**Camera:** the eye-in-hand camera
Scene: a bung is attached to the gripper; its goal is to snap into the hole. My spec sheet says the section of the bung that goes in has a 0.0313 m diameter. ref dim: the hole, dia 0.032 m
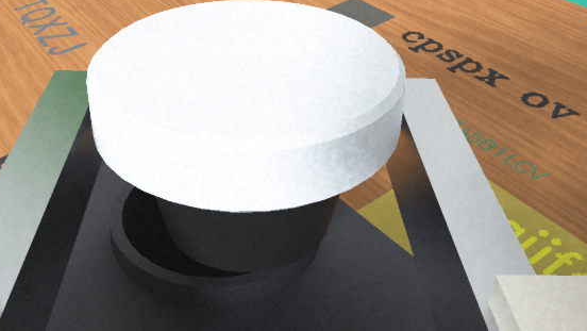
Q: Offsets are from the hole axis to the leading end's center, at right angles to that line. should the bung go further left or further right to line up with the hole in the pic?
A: further left

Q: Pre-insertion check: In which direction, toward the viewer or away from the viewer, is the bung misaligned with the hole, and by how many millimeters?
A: Toward the viewer, 7.9 mm

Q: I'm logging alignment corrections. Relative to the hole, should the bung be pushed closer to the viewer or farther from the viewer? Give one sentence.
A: It should be pushed farther from the viewer.

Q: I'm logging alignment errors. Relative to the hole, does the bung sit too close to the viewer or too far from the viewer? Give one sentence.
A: It sits too close to the viewer.

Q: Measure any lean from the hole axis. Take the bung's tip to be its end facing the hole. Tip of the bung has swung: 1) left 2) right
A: 2

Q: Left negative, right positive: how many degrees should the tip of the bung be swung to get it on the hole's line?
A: -2°
